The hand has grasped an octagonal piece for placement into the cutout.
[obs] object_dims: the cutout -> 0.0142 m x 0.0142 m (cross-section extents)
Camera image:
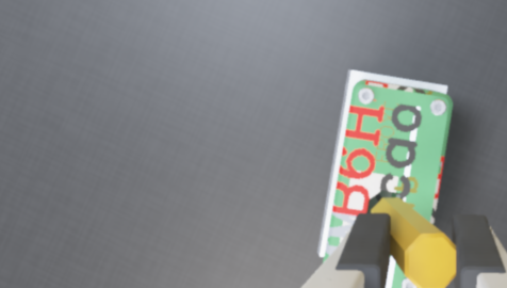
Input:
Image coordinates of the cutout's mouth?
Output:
[386, 210]
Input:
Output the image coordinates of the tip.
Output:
[390, 217]
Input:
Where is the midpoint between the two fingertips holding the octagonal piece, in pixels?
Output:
[421, 240]
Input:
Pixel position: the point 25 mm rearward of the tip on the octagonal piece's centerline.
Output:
[404, 232]
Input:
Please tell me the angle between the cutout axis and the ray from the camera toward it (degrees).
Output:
13
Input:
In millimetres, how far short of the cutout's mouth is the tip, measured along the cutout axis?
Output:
Unclear from nearly end-on: probably 10 to 34 mm. A side view would help.
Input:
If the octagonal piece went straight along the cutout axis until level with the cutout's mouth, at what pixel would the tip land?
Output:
[387, 200]
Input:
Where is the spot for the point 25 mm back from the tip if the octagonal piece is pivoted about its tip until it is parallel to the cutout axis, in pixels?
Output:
[393, 238]
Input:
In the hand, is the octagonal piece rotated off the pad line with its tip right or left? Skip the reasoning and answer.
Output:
Left
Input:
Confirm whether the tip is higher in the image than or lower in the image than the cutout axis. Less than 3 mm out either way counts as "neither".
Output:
Higher
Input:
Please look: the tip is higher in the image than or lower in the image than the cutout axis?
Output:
Higher
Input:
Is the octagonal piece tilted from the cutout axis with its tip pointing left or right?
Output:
Left
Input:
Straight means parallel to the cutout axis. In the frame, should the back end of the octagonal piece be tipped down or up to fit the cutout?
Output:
down
